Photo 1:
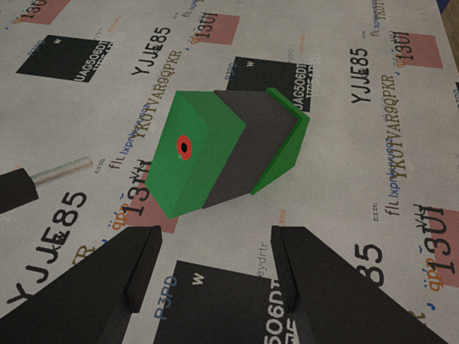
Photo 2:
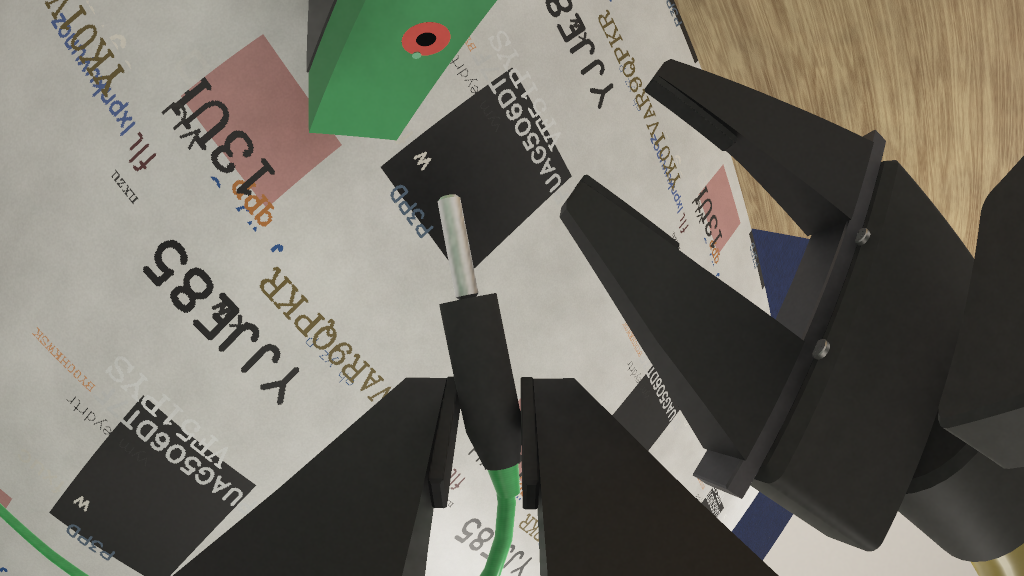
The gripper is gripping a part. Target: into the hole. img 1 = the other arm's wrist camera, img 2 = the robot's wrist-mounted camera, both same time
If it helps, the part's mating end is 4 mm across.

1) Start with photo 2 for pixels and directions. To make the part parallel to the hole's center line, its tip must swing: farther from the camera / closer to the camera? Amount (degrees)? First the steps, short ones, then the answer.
If it were straight, the part would be seen about 64° from end-on
It's seen about 77° from end-on
Its rear end leans 77 - 64 = 13° farther from the camera, so its tip points closer to the camera
Final answer: 13° farther
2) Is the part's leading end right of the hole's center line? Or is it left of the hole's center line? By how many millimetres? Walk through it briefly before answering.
Tip at (448, 196), hole at (426, 39)
Gap along the axis ≈ 37.7 mm
Pushed straight in, it lands at (421, 41)
Its miss has a component of 4.6 px left
Scale that way ≈ 4.79 px/mm
Offset = 4.6 / 4.79 = 1.0 mm
Final answer: 1.0 mm left
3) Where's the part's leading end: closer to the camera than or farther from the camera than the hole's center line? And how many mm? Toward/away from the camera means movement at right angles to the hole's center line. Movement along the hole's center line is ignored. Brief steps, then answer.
Photo 2: tip at (448, 196), hole at (426, 39)
Photo 1: tip at (90, 161), hole at (184, 147)
Let g be the gap along the axis, d the offset away from photo 2's camera, and s the offset to the right in photo 2
s ≈ -1.0 mm
In photo 2 it looks 27.2 mm out along the axis: 0.72 g + 0.7 d = 27.2
In photo 1 it looks 0.1 mm across the axis (down is positive): 0.97 d + 0.24 s = 0.1
Solving: g = 37.4 mm, d = 0.4 mm
Final answer: 0.4 mm farther
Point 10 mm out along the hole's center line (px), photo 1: (163, 150)
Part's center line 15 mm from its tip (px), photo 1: (41, 179)
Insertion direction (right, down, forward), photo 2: [-0.21, -0.95, 0.24]
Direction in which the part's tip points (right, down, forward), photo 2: [-0.20, -0.98, 0.02]
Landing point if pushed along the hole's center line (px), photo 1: (182, 147)
